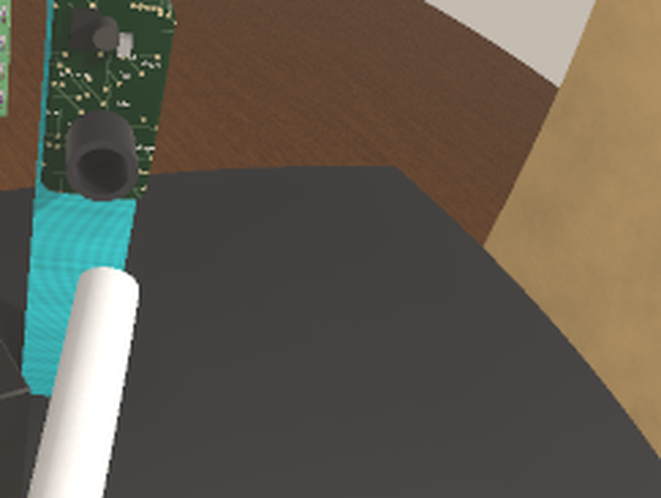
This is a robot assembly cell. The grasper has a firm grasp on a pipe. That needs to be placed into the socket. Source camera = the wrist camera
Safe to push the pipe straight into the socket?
No. Swing the pipe's tail end 10° right and 11° to the near side, pivoting on its tip. Move the pipe 1.2 mm to the far side. Then slide it straight in.

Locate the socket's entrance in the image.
[102, 172]

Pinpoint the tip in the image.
[108, 287]

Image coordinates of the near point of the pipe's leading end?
[106, 267]

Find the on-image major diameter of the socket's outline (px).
55

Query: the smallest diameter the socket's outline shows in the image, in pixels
46

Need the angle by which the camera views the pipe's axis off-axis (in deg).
51

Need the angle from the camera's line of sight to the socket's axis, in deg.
29

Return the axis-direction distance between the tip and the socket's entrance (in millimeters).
43.7

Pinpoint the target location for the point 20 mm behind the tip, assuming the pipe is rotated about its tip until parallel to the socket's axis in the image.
[110, 367]

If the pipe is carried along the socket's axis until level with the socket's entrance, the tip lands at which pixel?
[103, 167]

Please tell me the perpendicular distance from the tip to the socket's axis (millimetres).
1.2
